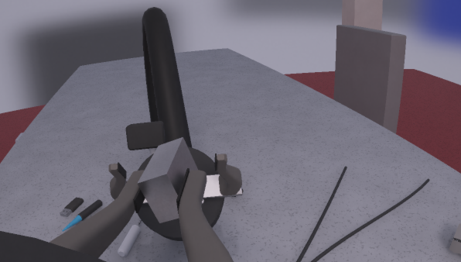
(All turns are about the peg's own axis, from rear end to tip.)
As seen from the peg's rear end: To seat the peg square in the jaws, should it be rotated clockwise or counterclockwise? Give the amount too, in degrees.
19 degrees clockwise
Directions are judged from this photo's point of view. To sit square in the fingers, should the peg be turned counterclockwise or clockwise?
clockwise
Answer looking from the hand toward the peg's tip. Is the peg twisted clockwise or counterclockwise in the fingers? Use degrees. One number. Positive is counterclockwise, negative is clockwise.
19
